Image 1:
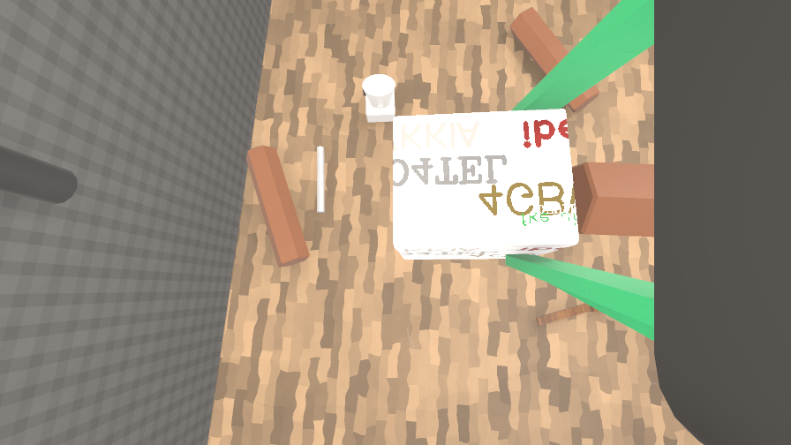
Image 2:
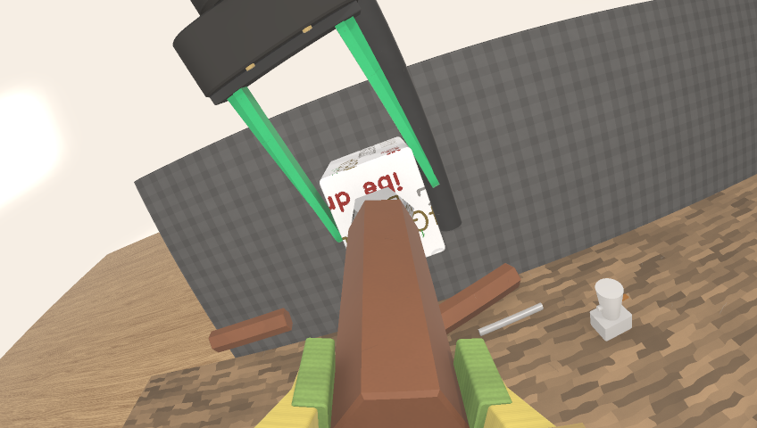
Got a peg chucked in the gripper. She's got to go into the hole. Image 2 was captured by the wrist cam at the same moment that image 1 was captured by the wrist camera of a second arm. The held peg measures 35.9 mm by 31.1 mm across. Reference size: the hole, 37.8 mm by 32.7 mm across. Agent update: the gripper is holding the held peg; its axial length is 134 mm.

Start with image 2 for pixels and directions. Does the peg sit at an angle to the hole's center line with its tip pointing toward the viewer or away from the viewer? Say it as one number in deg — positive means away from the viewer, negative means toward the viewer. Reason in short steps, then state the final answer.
Tip at (383, 227)
50 mm back along its center line: (386, 274)
If it were straight, that would be at (387, 263)
The difference has a component of 10.7 px away from the viewer
At about 2.23 px/mm, that's 10.7 / 2.23 = 4.8 mm
Its rear end leans asin(4.8 / 50) = 6° that way, so its tip points toward the viewer
So: -6
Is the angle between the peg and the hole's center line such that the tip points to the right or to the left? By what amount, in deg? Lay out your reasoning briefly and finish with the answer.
Tip at (383, 227)
50 mm back along its center line: (386, 274)
If it were straight, that would be at (387, 263)
The difference has a component of 2.5 px to the left
At about 2.44 px/mm, that's 2.5 / 2.44 = 1.0 mm
Its rear end leans asin(1.0 / 50) = 1° that way, so its tip points to the right
So: 1 degree right
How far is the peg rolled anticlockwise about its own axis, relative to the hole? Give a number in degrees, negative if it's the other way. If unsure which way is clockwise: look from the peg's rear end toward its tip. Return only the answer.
-19
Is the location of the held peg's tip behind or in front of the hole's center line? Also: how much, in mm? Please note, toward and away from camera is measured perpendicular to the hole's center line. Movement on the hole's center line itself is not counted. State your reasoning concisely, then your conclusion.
Image 2: tip at (383, 227), hole at (381, 220)
Image 1: tip at (572, 199), hole at (543, 199)
Let g be the gap along the axis, d the offset away from image 2's camera, and s the offset to the right in image 2
s ≈ 0.0 mm
In image 2 it looks 3.8 mm out along the axis: 0.28 g + 0.96 d = 3.8
In image 1 it looks 12.2 mm out along the axis: 0.95 g - 0.28 d - 0.14 s = 12.2
Solving: g = 12.9 mm, d = 0.2 mm
So: 0.2 mm behind
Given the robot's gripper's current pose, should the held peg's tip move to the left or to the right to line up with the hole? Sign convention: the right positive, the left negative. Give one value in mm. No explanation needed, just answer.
0.0
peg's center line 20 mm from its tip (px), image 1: (616, 200)
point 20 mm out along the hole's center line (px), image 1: (588, 198)
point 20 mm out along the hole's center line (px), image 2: (383, 231)
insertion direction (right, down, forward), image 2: [-0.03, -0.27, 0.96]
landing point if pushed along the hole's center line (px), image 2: (382, 220)
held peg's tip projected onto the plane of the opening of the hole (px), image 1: (543, 200)
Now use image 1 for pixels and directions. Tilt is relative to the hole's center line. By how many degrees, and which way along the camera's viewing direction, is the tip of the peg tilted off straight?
4° toward the camera
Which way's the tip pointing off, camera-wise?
Toward the camera.
